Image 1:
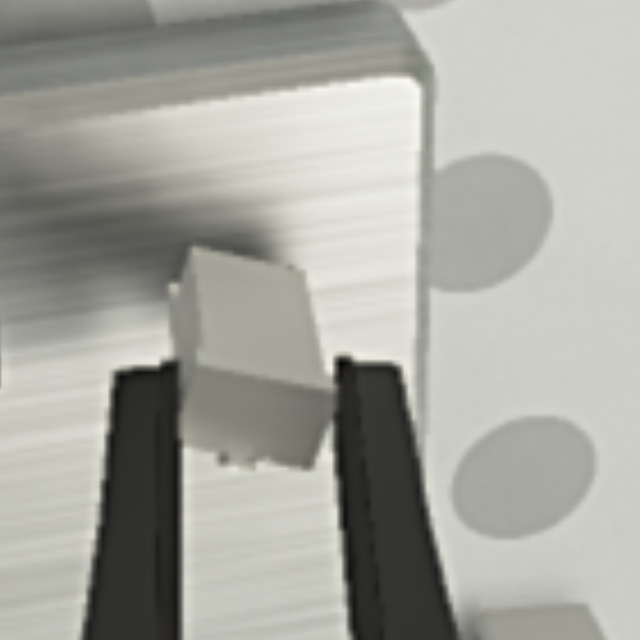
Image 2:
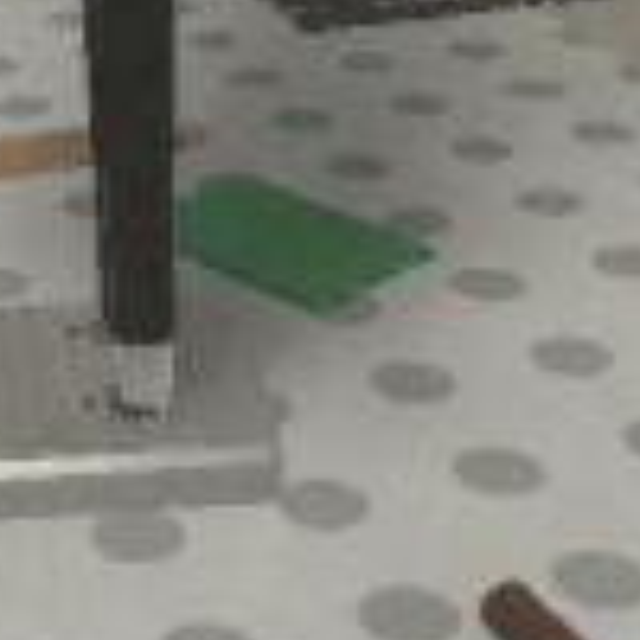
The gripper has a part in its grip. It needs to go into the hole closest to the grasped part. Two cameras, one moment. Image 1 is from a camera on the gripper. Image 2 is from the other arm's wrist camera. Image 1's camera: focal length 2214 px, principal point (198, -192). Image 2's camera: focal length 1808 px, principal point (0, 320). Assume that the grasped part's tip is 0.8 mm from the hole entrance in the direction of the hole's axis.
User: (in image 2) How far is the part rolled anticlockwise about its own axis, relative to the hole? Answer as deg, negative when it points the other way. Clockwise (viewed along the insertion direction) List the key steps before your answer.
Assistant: Across its leading end, its midline runs from (126, 394) to (168, 398)
Matched to the hole, that would run from (126, 397) to (168, 395)
So it's rolled about 18° clockwise
=> -18

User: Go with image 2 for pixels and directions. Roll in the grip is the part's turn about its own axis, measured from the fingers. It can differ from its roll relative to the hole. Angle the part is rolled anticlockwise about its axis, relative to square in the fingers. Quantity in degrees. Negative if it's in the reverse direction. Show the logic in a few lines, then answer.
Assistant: Across its leading end, its midline runs from (126, 394) to (168, 398)
Square in the fingers, that would run from (126, 397) to (168, 395)
So it's rolled about 18° clockwise
=> -18

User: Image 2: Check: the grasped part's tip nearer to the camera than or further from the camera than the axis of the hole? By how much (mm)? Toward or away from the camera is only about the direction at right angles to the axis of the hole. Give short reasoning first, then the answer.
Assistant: Image 2: leading end at (147, 396), hole at (130, 401)
Image 1: leading end at (236, 291), hole at (233, 313)
Let g be the gap along the axis, d the offset away from image 2's camera, and s the offset to the right in image 2
s ≈ 2.6 mm
In image 2 it looks 0.8 mm out along the axis: 0.86 g + 0.5 d = 0.8
In image 1 it looks 0.8 mm across the axis (right is positive): -0.92 d + 0.4 s = 0.8
Solving: g = 0.8 mm, d = 0.3 mm
=> further, 0.3 mm

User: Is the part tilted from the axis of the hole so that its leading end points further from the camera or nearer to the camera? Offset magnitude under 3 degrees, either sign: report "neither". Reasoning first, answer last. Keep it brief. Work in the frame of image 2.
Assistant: If it were straight, the part would be seen about 60° from end-on
It's seen about 68° from end-on
Its back end leans 68 - 60 = 8° further from the camera, so its leading end points nearer to the camera
=> nearer

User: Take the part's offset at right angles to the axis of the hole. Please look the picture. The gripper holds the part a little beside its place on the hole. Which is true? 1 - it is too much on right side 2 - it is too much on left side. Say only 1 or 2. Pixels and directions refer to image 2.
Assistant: 1

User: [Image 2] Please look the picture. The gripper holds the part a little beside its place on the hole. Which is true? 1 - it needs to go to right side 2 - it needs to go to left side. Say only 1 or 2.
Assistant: 2
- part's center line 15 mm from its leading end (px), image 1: (255, 415)
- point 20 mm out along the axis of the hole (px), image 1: (300, 485)
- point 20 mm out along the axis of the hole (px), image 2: (130, 283)
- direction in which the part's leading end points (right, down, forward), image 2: [0.02, 0.94, 0.33]
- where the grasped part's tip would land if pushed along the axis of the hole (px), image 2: (147, 400)
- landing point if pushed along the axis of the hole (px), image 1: (233, 285)
